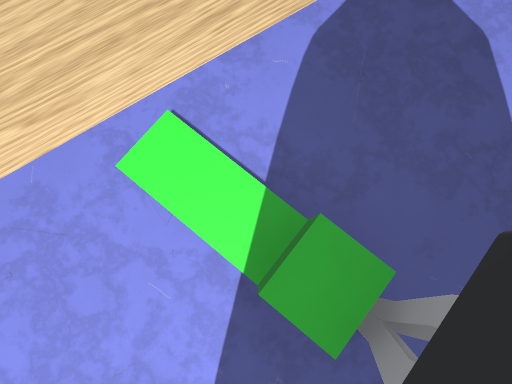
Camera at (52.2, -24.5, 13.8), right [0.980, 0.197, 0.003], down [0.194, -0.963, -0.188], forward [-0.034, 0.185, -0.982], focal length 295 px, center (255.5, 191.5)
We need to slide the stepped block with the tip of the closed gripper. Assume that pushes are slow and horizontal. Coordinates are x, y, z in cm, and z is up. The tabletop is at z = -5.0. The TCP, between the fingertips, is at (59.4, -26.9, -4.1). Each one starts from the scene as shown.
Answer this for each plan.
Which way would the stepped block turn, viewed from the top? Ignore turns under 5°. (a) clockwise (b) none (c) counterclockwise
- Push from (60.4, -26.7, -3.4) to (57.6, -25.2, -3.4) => b
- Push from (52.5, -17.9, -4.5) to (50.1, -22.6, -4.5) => c
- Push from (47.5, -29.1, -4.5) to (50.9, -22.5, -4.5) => a
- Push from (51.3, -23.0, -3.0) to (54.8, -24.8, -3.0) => b
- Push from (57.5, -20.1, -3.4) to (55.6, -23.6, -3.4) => a
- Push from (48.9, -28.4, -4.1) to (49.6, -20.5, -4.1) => a
